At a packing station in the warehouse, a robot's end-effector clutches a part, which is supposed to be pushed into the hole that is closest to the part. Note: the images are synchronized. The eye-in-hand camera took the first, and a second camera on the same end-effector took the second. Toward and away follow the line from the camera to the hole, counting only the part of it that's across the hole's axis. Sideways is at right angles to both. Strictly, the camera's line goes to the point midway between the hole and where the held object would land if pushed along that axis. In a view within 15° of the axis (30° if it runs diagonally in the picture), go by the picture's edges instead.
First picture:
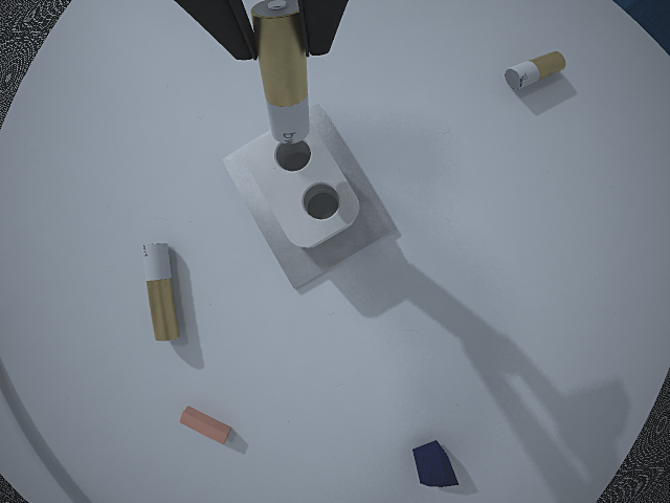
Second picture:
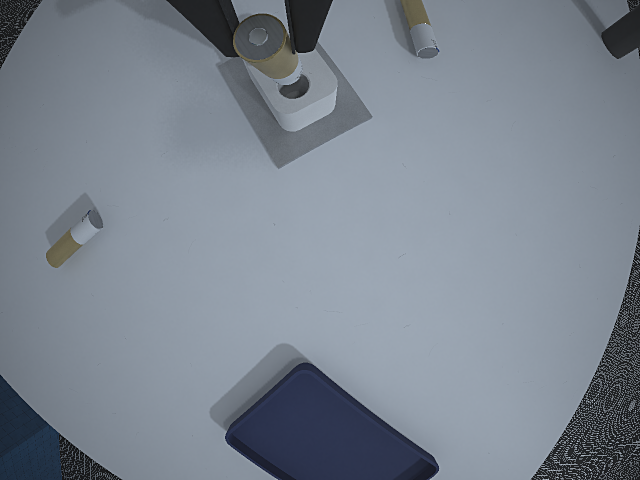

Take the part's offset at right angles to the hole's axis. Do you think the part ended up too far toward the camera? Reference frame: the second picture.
Yes
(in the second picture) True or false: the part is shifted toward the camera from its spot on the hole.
True
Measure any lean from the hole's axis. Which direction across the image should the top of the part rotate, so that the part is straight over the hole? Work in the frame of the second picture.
Right
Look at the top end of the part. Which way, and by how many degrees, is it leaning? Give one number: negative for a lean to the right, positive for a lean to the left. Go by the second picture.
+6°
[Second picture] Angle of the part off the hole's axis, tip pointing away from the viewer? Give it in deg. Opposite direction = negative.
21
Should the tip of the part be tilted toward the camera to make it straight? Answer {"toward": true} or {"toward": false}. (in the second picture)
{"toward": true}
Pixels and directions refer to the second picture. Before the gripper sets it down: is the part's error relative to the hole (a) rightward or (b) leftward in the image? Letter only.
b
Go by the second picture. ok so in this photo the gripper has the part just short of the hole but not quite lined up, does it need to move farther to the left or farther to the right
farther to the right
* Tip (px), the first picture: (290, 130)
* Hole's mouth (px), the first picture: (293, 154)
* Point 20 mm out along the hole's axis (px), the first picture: (288, 142)
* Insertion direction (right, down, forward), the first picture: [0.00, 0.00, 1.00]
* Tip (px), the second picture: (285, 69)
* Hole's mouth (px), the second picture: (293, 84)
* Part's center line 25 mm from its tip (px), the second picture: (278, 59)
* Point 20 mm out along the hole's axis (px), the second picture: (290, 67)
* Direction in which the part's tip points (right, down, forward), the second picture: [0.03, -0.37, 0.93]
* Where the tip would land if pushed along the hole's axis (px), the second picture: (290, 90)
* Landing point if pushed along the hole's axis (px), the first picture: (296, 146)
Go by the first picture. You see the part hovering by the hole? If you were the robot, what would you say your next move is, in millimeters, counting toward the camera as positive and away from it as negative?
+3.3 mm
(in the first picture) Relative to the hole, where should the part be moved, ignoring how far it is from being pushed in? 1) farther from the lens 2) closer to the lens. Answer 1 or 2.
2
